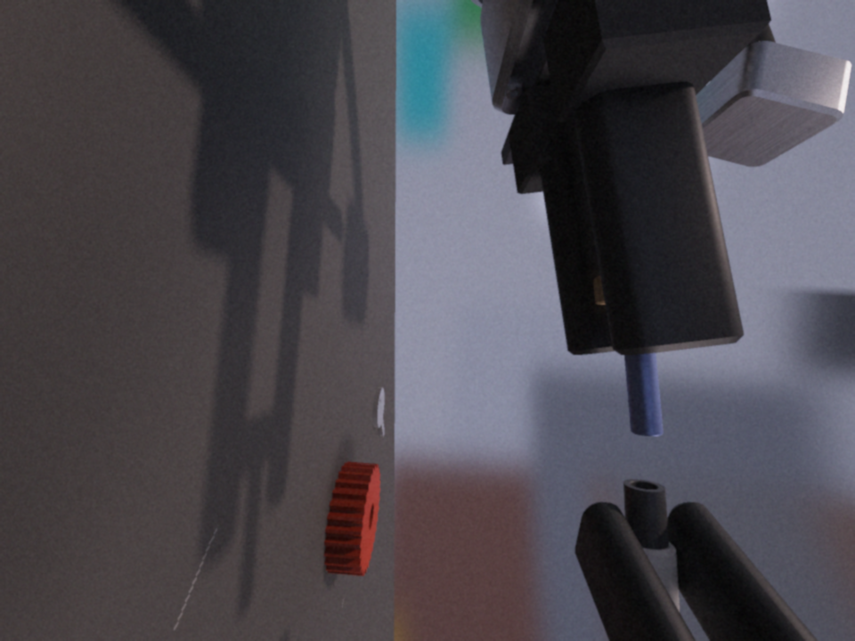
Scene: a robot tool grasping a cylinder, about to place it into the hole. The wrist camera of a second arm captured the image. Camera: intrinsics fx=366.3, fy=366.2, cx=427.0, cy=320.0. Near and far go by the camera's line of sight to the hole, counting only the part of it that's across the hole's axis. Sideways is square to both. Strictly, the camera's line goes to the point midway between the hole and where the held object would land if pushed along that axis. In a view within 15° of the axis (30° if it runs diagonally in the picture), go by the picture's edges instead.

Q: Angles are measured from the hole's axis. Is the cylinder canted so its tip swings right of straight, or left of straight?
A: Right

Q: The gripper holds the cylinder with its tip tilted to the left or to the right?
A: The tip is tilted to the right.

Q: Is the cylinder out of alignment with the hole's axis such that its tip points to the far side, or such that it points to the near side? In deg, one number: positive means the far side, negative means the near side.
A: 3

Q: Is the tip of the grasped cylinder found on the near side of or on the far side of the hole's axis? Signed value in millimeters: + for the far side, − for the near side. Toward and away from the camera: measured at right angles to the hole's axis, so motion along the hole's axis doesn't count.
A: -24.2

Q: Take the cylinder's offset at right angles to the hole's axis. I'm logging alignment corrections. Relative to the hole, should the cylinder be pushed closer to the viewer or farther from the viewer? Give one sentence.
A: It should be pushed farther from the viewer.
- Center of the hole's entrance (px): (643, 485)
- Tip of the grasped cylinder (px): (646, 433)
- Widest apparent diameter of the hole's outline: 28 px
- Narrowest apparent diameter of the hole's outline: 7 px
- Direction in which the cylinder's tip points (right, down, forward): [0.05, 1.00, -0.06]
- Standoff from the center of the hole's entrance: 18.5 mm
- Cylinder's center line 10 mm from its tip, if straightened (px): (644, 387)
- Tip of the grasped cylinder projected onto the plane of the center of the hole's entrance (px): (651, 519)
